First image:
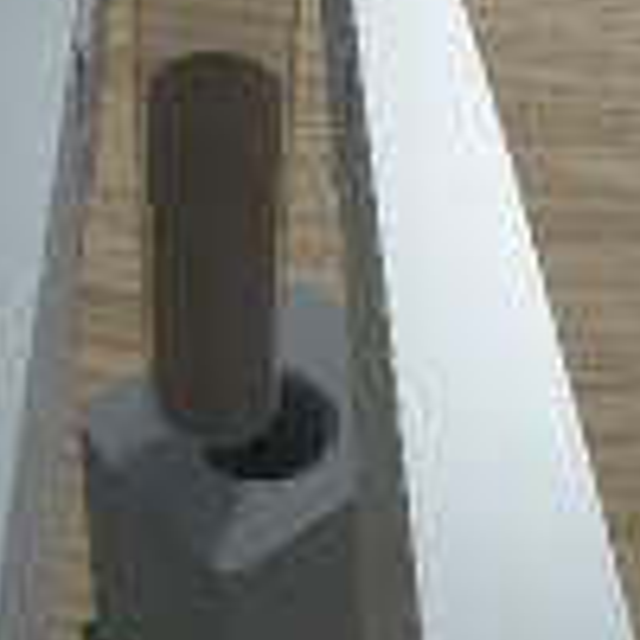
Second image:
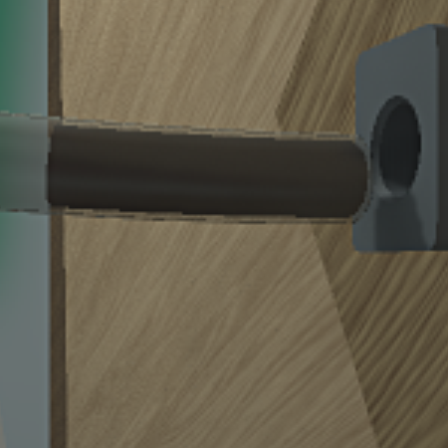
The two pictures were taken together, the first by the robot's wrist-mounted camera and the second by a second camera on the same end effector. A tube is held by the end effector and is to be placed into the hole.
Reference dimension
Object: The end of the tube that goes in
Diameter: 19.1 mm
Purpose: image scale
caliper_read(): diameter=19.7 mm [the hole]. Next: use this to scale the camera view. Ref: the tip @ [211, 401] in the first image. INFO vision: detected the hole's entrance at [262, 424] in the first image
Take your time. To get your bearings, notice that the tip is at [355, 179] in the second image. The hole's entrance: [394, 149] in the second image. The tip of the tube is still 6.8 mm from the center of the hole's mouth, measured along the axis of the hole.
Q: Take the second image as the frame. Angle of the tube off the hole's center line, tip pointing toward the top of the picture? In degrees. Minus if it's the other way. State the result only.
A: 1
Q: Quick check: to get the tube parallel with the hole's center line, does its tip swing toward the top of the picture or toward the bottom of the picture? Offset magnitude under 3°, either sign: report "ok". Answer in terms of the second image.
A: ok
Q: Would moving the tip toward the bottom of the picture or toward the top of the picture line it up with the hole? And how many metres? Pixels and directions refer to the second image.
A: up, 0.0064 m
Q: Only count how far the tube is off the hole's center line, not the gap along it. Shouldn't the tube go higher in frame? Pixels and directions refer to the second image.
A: Yes
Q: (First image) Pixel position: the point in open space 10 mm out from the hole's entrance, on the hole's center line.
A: [264, 386]
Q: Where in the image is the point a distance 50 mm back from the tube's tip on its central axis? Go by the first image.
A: [213, 175]
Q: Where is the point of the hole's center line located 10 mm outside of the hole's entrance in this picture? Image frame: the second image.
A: [351, 148]
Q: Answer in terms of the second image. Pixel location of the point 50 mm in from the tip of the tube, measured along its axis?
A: [124, 170]
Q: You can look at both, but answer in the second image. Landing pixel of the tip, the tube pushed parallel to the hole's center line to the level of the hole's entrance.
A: [384, 179]
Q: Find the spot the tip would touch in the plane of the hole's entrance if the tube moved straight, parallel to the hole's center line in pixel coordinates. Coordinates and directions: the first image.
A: [211, 426]
